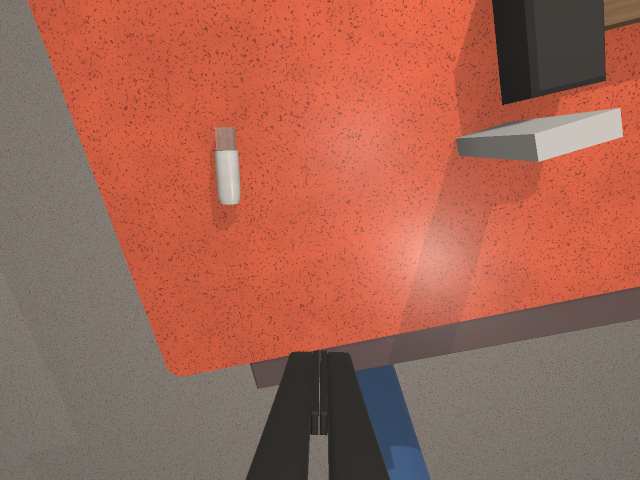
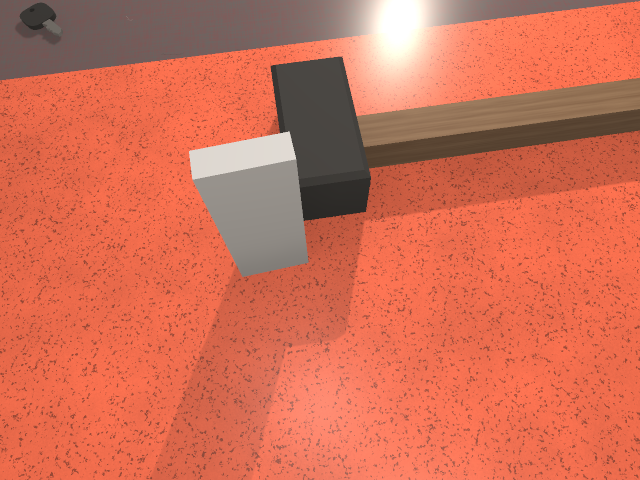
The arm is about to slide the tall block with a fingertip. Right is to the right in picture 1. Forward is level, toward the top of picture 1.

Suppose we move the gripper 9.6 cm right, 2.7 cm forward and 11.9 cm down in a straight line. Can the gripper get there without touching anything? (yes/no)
yes
